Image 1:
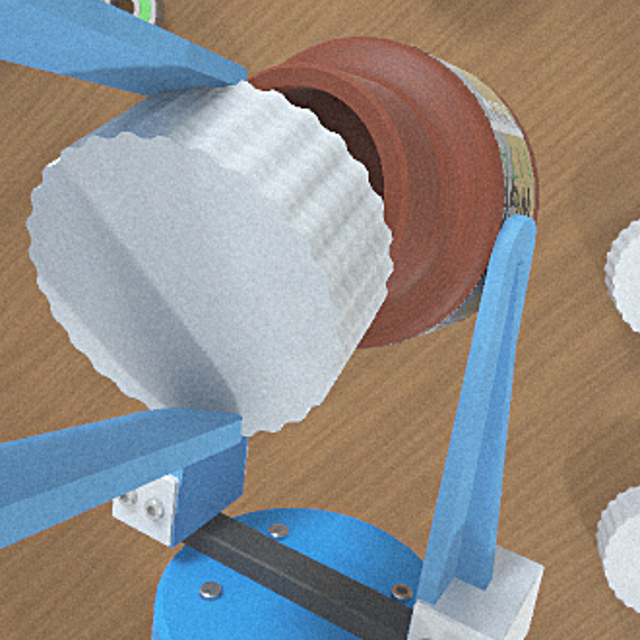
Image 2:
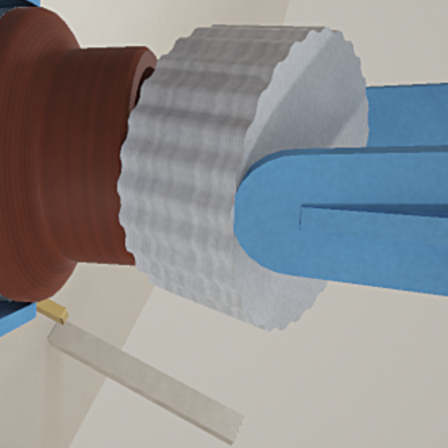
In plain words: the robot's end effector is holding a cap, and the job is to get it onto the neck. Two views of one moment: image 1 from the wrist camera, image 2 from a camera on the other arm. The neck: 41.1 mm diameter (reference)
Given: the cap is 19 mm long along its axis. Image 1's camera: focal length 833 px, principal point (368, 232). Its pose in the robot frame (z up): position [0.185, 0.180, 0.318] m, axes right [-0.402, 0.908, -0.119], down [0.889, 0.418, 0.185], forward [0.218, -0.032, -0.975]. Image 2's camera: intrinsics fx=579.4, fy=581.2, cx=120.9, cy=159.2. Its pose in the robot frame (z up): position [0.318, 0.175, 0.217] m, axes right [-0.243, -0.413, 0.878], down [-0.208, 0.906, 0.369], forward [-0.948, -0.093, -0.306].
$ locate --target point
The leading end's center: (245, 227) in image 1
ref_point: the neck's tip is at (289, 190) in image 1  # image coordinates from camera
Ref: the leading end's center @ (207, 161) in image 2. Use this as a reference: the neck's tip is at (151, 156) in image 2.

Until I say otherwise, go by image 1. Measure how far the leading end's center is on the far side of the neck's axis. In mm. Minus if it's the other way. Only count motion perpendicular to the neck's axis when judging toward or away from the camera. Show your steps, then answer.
Image 1: leading end at (245, 227), neck at (289, 190)
Image 2: leading end at (207, 161), neck at (151, 156)
Let g be the gap along the axis, d the offset away from image 1's camera, and s the offset downward in image 1
s ≈ 5.8 mm
In image 1 it looks 6.2 mm out along the axis: 0.52 g + 0.85 d - 0.04 s = 6.2
In image 2 it looks 9.8 mm out along the axis: 0.98 g - 0.05 d - 0.2 s = 9.8
Solving: g = 11.2 mm, d = 0.7 mm
So: 0.7
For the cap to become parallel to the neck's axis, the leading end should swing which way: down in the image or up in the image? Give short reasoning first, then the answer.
Leading end at (245, 227)
10 mm back along its center line: (211, 262)
If it were straight, that would be at (203, 228)
The difference has a component of 33.6 px down in the image
At about 7.22 px/mm, that's 33.6 / 7.22 = 4.7 mm
Its rear end leans asin(4.7 / 10) = 28° that way, so its leading end points up in the image
So: down
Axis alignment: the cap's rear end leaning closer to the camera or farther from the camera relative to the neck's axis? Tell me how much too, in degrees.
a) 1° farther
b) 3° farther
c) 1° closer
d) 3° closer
d
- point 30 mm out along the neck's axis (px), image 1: (165, 184)
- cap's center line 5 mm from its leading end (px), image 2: (232, 166)
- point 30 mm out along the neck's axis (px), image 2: (318, 158)
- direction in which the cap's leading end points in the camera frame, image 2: [-0.74, -0.17, 0.65]
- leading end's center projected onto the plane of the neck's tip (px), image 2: (144, 160)
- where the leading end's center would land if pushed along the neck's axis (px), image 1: (285, 226)
